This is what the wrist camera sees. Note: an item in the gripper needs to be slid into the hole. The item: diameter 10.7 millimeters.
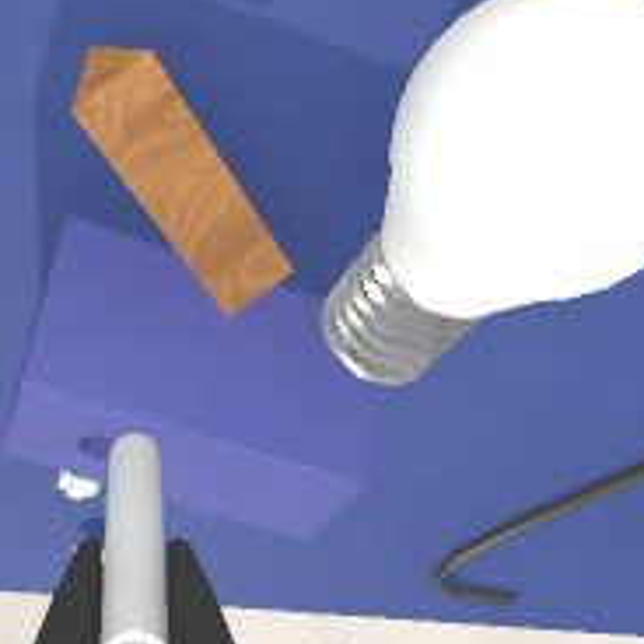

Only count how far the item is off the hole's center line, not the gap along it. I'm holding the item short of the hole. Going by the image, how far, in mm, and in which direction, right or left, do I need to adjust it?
7.1 mm, left
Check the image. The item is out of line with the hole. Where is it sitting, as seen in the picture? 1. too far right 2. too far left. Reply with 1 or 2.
1
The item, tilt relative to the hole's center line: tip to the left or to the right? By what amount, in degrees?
4° left
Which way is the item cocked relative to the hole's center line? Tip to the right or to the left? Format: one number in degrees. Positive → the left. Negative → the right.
4
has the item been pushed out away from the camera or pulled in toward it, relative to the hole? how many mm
pulled in toward the camera, 8.5 mm
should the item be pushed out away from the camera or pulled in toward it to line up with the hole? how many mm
pushed out away from the camera, 8.5 mm
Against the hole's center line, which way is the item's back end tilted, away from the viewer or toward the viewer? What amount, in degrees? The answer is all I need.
35° toward
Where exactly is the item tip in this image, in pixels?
(134, 456)
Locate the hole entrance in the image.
(102, 448)
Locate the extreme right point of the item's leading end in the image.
(159, 461)
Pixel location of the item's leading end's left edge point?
(109, 452)
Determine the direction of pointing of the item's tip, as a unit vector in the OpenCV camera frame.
[0.00, -0.46, 0.89]
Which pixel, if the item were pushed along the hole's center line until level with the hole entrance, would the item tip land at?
(138, 436)
